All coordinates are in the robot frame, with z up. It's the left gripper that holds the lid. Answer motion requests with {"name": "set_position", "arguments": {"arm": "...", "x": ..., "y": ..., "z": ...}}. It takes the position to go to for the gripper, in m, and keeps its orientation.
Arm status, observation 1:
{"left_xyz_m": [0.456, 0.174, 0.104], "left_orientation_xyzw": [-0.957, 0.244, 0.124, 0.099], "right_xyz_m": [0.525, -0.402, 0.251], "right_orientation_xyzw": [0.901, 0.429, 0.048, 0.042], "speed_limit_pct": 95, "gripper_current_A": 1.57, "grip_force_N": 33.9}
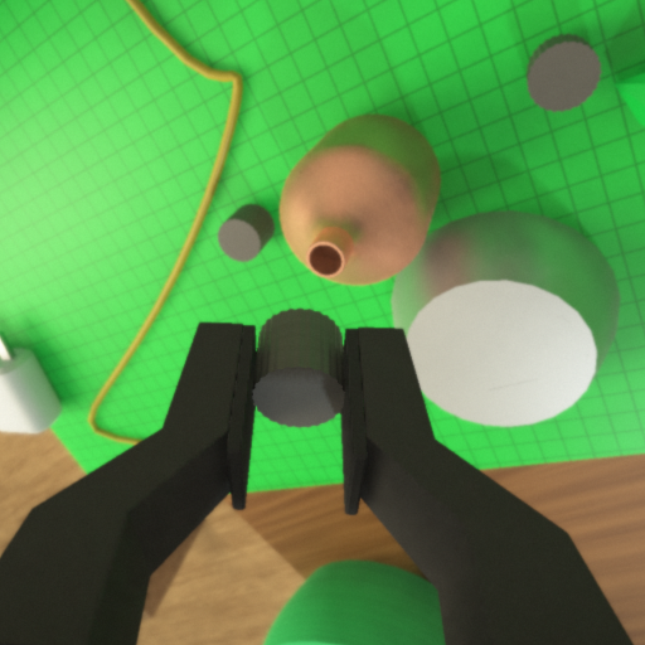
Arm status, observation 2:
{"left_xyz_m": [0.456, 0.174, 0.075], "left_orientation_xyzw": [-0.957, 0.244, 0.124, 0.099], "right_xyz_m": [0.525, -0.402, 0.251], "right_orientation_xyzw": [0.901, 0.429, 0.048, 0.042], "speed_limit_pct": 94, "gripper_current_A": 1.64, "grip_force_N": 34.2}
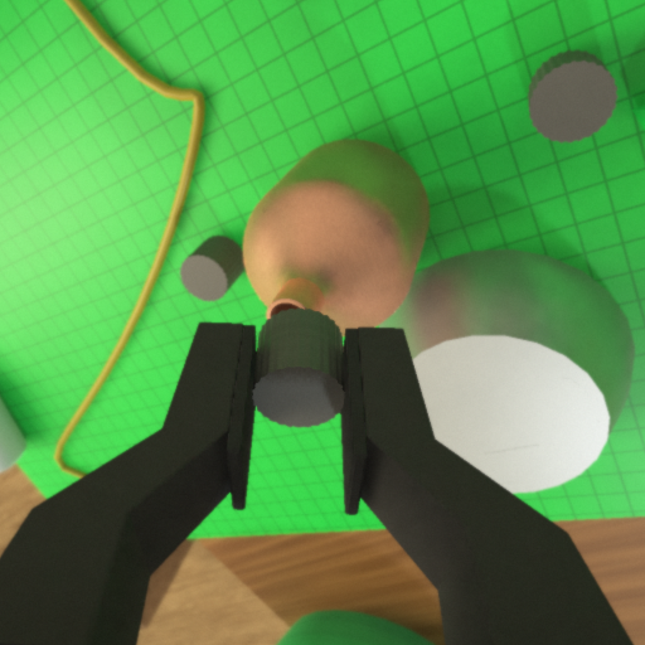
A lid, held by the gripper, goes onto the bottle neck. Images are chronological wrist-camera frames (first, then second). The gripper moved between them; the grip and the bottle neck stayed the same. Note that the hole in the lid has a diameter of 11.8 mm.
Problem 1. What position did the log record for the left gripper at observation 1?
[0.456, 0.174, 0.104]
